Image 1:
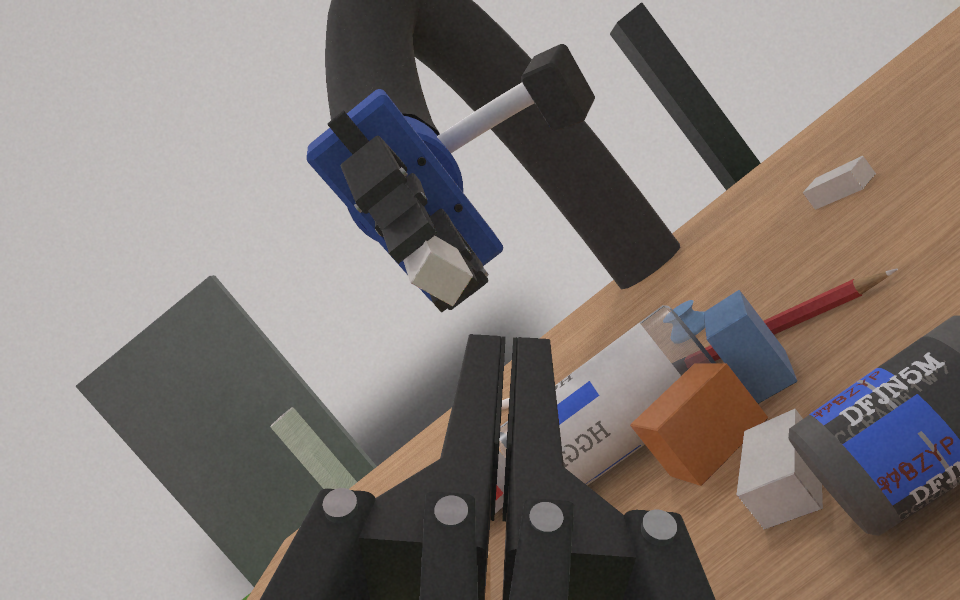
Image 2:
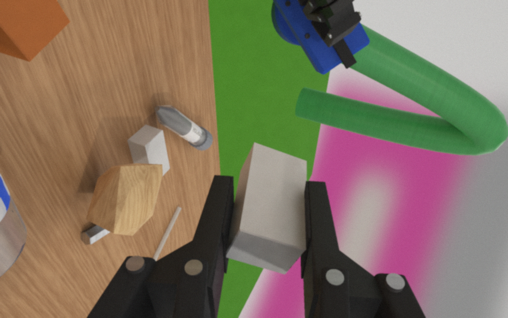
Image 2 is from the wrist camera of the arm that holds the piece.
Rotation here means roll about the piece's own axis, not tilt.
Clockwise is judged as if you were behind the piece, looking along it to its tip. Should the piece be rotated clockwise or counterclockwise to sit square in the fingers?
Counterclockwise
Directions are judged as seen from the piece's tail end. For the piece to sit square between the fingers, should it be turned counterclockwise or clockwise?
Counterclockwise
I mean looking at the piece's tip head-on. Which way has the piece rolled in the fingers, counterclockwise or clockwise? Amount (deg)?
19° counterclockwise
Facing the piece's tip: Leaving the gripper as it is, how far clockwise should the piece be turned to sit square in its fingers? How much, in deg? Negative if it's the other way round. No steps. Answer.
19
